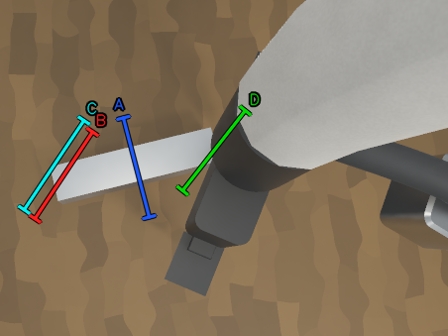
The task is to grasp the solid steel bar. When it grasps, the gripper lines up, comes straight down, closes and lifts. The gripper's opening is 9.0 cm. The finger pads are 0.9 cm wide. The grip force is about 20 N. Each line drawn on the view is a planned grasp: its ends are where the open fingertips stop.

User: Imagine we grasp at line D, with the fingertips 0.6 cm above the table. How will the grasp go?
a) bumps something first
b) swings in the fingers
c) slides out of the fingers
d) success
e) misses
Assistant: c
